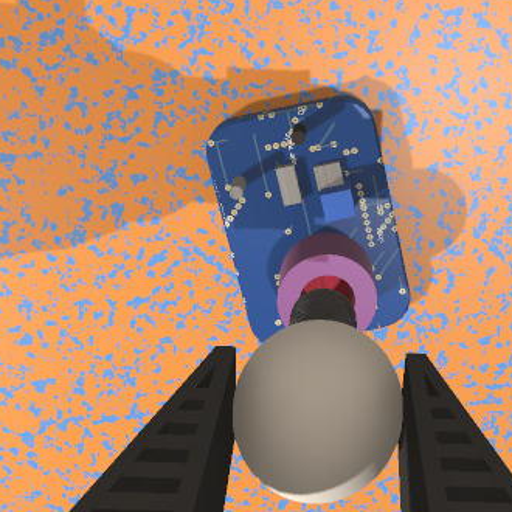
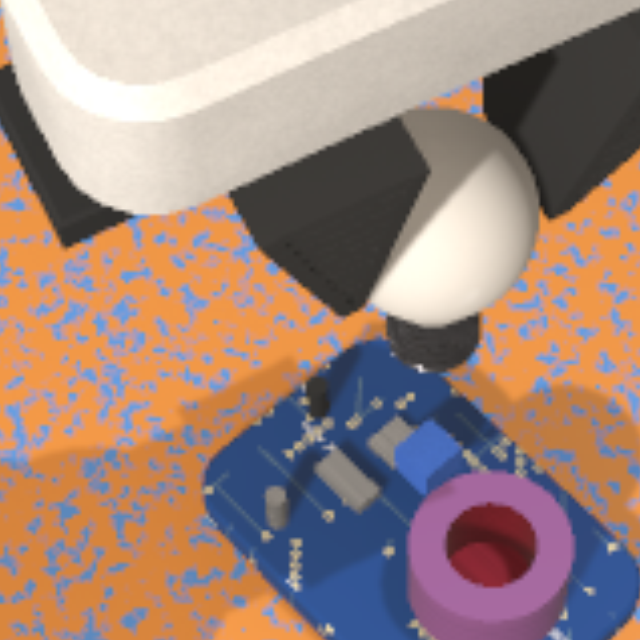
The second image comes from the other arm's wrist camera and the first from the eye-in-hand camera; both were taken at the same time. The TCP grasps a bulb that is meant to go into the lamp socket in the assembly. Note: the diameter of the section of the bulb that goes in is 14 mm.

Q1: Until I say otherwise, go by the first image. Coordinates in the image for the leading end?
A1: [323, 317]

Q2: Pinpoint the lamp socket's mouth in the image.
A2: [327, 301]

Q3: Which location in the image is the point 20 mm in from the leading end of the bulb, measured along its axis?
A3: [320, 371]

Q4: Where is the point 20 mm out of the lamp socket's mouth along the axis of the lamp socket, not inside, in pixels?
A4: [328, 340]

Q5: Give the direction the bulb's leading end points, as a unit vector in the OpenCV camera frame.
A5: [-0.04, -0.22, 0.97]

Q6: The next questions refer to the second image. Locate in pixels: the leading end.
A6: [433, 333]

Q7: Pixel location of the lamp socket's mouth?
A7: [491, 544]

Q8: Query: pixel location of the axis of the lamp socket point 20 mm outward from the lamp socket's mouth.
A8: [496, 486]

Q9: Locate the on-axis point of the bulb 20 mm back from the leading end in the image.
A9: [432, 259]

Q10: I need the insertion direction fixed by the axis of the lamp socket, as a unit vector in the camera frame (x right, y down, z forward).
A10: [0.02, 0.45, 0.89]

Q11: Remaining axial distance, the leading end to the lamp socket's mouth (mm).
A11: 40.8 mm

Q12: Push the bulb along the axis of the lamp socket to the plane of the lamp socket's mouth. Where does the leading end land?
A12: [428, 466]

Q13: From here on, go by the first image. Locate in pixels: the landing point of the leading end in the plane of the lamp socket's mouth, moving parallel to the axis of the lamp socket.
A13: [322, 240]

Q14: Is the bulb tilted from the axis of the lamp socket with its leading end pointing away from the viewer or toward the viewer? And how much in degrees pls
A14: 0°

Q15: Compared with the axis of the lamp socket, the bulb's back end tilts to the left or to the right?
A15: left

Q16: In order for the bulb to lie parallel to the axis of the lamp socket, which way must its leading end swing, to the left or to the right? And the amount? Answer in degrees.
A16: 2° left

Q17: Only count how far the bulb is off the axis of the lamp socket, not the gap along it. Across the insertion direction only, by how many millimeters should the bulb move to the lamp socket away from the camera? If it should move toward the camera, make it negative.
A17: +16.9 mm
